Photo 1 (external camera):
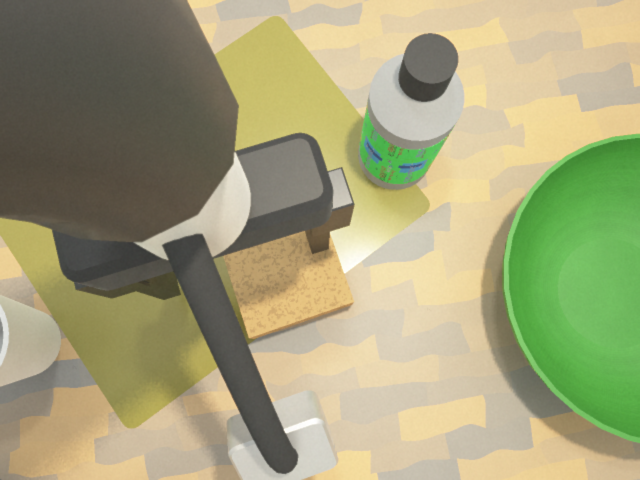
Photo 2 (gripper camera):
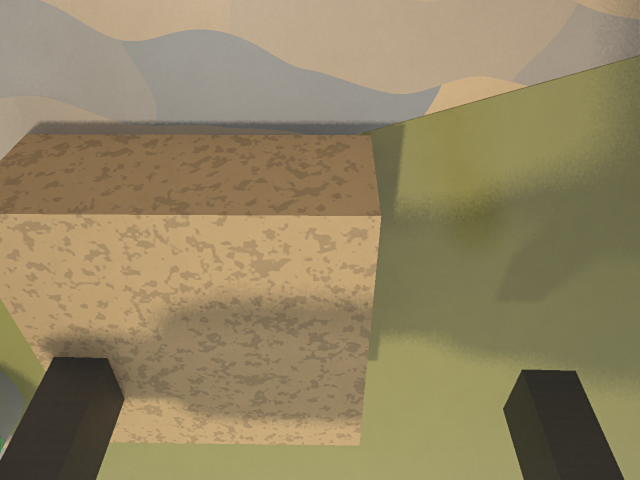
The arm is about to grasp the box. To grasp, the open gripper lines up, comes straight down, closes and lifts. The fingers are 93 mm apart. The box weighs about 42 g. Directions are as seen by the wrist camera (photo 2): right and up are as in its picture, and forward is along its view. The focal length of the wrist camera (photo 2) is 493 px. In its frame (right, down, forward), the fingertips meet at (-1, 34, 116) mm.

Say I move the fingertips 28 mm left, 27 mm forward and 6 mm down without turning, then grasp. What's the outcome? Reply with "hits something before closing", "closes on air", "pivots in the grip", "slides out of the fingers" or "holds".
holds

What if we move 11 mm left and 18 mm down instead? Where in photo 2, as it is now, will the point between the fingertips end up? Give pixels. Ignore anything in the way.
(268, 459)

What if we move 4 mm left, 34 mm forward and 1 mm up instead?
(303, 349)

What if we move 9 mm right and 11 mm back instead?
(356, 400)

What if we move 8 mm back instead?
(314, 395)

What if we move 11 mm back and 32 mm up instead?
(313, 247)
